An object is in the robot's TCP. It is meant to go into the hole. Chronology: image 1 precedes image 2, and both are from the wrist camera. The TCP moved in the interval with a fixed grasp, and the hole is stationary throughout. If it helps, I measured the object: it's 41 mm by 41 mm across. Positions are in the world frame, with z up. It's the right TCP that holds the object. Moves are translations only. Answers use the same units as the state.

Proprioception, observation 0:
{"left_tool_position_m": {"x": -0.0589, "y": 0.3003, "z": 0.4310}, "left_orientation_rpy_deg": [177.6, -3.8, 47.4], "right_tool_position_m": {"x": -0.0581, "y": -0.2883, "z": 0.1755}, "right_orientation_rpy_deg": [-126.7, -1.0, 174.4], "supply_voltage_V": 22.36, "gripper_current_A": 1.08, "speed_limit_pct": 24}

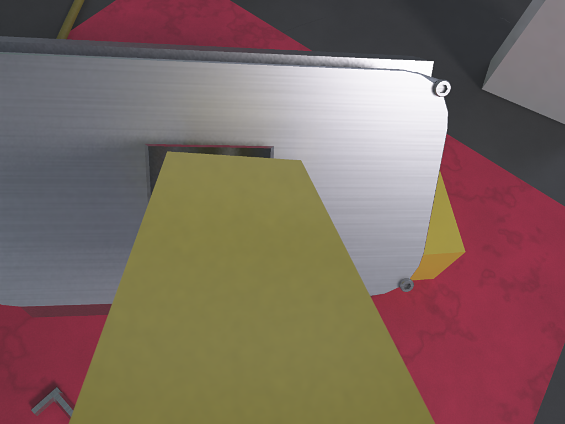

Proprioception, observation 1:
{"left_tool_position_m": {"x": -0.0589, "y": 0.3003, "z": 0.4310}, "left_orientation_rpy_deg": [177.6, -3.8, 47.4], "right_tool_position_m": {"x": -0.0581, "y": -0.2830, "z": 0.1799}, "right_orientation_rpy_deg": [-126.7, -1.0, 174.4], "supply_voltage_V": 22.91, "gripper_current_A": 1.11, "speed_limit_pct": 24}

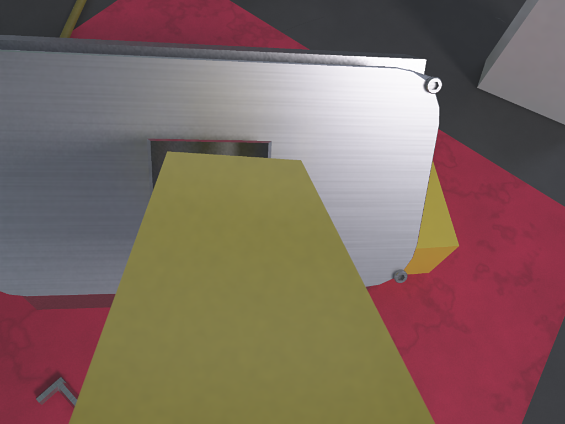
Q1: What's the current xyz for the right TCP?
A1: {"x": -0.0581, "y": -0.2830, "z": 0.1799}
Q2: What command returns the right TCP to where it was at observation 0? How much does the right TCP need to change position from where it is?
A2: {"x": 0.0000, "y": -0.0053, "z": -0.0044}
